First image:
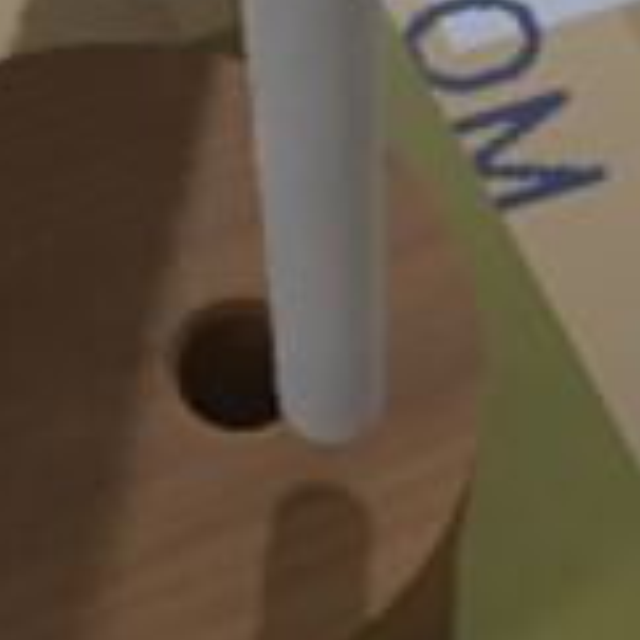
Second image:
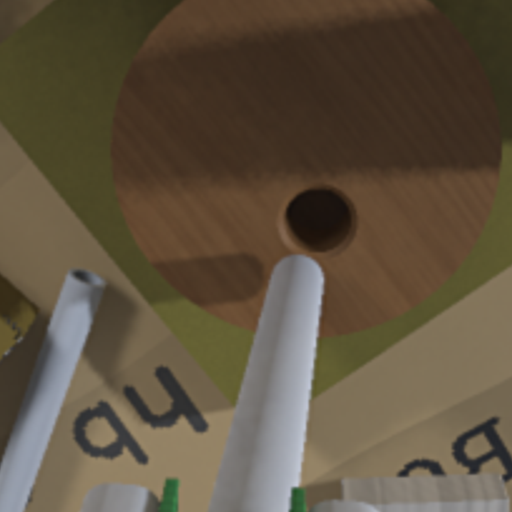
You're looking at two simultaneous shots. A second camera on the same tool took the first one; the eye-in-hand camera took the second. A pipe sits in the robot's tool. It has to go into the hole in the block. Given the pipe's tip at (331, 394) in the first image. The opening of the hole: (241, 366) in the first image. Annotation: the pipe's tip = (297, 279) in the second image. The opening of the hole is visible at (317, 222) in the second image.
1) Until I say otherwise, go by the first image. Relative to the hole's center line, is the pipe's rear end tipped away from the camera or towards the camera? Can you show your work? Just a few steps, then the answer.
If it were straight, the pipe would be seen about 26° from end-on
It's seen about 24° from end-on
Its rear end leans 26 - 24 = 2° towards the camera, so its tip points away from the camera
Answer: Towards
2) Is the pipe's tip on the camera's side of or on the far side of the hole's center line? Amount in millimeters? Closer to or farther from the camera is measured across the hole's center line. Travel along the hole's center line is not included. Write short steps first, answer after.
The first image: tip at (331, 394), hole at (241, 366)
The second image: tip at (297, 279), hole at (317, 222)
Let g be the gap along the axis, d the offset away from the first image's camera, and s the offset to the right in the first image
s ≈ 7.7 mm
In the first image it looks -2.5 mm out along the axis: 0.45 g + 0.89 d - 0.04 s = -2.5
In the second image it looks -3.7 mm across the axis (right is positive): 0.98 d + 0.18 s = -3.7
Solving: g = 5.4 mm, d = -5.2 mm
Answer: 5.2 mm to the camera's side
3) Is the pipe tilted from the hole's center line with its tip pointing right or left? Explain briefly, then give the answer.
Tip at (331, 394)
50 mm back along its center line: (317, 84)
If it were straight, that would be at (347, 59)
The difference has a component of 29.8 px left
At about 15.21 px/mm, that's 29.8 / 15.21 = 2.0 mm
Its rear end leans asin(2.0 / 50) = 2° that way, so its tip points right
Answer: Right
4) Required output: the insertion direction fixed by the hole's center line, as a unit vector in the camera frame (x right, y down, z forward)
[0.02, 0.56, 0.83]
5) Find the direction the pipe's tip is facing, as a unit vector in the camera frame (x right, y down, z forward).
[0.06, 0.52, 0.85]
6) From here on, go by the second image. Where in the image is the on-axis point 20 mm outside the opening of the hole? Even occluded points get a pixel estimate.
(318, 256)
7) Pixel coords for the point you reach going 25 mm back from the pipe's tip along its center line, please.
(288, 327)
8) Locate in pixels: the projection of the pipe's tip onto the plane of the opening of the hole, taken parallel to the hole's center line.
(297, 270)
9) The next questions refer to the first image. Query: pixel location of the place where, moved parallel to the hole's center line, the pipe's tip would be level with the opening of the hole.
(330, 422)
